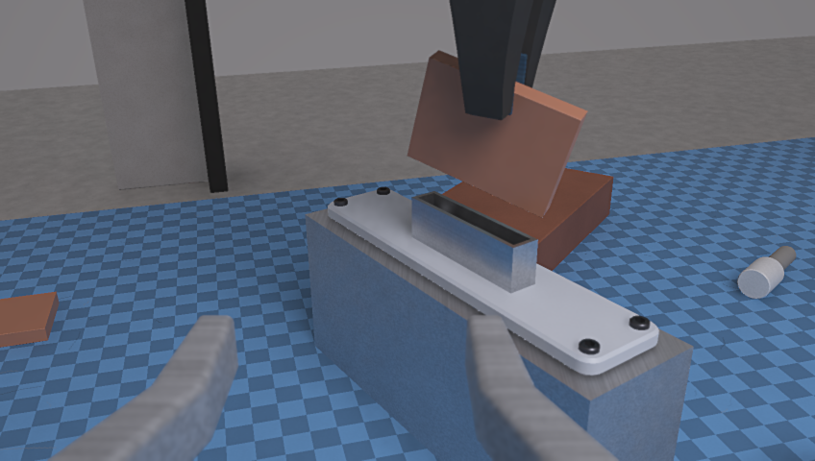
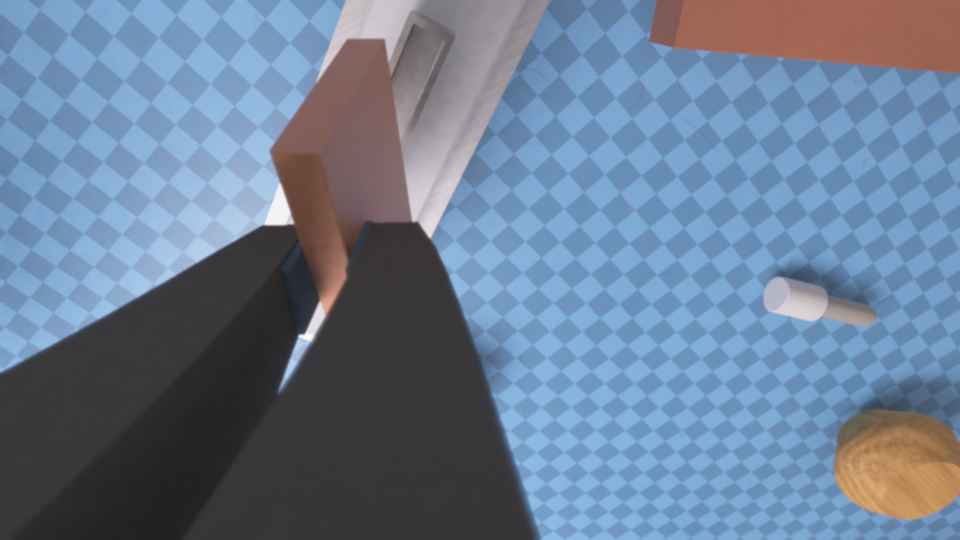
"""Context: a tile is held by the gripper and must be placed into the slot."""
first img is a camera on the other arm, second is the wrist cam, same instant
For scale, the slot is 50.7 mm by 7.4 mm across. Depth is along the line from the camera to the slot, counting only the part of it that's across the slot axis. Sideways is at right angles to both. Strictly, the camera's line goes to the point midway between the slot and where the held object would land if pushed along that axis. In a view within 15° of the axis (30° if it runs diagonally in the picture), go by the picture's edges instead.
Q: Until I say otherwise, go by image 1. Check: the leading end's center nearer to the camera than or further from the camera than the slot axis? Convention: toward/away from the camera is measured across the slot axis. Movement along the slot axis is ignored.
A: Further

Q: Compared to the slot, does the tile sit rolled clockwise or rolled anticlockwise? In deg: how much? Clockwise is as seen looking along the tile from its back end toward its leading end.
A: 28 degrees anticlockwise

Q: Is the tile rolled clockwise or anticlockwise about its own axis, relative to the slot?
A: Anticlockwise

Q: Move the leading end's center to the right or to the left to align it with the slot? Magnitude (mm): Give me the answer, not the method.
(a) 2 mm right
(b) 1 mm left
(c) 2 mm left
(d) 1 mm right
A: c

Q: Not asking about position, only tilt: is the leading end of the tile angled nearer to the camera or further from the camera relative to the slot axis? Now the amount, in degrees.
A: 15 degrees further

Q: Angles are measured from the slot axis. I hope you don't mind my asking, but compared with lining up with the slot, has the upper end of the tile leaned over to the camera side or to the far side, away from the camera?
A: Camera side

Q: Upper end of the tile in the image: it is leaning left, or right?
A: right

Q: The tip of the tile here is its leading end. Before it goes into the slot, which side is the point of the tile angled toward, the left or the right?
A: It's angled toward the left.
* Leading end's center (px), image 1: [476, 181]
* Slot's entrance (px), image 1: [470, 216]
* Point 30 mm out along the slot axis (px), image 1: [472, 131]
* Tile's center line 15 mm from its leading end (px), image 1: [488, 144]
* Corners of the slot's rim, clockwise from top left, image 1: [417, 197], [433, 193], [530, 239], [513, 245]
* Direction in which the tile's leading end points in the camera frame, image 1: [-0.17, 0.74, 0.64]
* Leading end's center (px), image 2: [387, 159]
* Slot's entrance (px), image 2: [383, 139]
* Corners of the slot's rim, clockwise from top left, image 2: [413, 23], [445, 40], [357, 238], [328, 226]
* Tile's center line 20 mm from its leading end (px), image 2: [362, 219]
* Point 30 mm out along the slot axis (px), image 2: [365, 179]
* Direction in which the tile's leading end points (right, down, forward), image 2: [0.11, -0.69, 0.71]
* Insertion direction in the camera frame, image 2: [-0.05, -0.45, 0.89]
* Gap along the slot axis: 12 mm
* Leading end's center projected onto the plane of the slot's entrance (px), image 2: [392, 144]
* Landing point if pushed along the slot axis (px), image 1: [475, 215]

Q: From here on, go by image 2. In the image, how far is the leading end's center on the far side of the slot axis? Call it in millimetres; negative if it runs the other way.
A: 0

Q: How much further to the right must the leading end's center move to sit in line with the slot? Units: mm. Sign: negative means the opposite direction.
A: -2

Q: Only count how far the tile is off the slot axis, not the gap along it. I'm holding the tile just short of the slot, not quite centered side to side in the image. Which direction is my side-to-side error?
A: Rightward.
